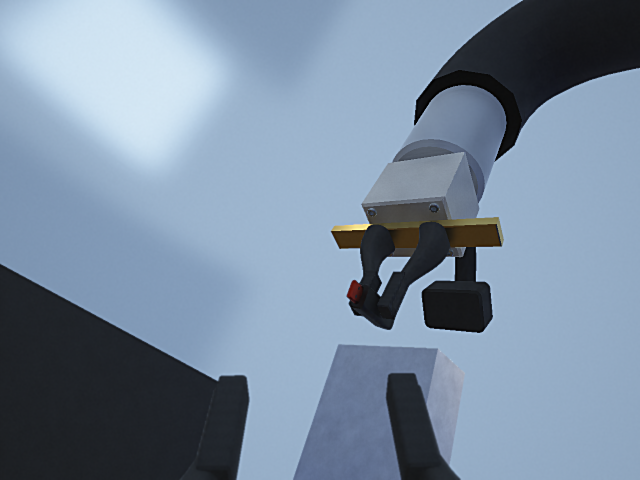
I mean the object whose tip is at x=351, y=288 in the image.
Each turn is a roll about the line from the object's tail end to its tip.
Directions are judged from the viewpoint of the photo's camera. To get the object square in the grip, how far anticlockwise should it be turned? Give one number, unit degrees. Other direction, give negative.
6
